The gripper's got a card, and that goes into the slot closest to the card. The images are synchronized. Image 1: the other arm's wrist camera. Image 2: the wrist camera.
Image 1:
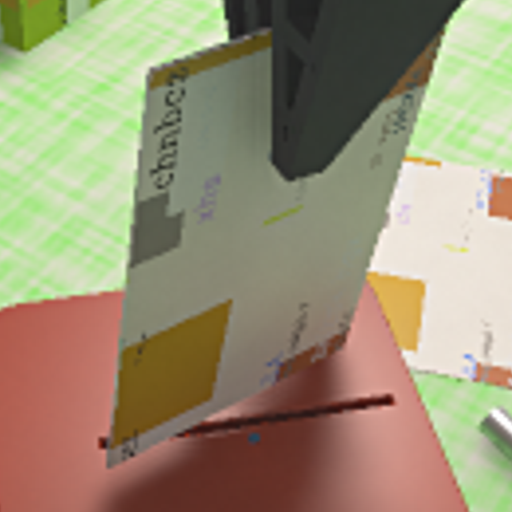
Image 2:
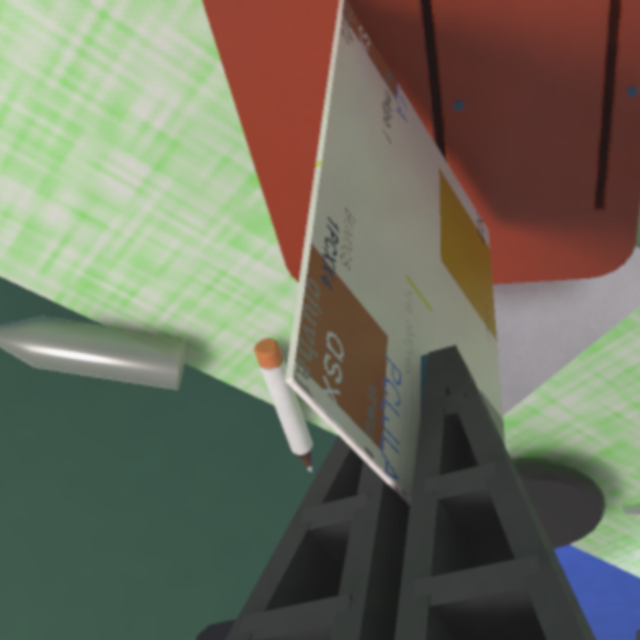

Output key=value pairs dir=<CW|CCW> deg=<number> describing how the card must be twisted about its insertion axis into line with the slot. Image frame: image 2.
dir=CW deg=24

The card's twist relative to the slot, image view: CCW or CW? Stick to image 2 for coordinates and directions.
CCW

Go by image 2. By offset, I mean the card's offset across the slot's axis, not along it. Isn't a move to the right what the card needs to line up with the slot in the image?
Yes

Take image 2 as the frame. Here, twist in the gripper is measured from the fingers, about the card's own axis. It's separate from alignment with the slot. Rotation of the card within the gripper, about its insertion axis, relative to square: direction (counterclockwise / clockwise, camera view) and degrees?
counterclockwise, 7°

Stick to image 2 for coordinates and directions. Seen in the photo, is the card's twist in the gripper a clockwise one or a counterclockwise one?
It's a counterclockwise twist.

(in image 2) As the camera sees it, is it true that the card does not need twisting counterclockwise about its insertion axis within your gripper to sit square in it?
Yes

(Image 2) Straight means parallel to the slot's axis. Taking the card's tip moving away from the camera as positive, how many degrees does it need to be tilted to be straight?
-5°

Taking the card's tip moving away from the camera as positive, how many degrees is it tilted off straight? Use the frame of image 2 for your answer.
5°

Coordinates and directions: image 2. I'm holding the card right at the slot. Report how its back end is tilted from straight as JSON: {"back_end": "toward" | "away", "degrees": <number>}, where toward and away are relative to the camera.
{"back_end": "toward", "degrees": 5}

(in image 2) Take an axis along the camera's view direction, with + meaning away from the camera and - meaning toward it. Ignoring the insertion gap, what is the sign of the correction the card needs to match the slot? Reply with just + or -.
-
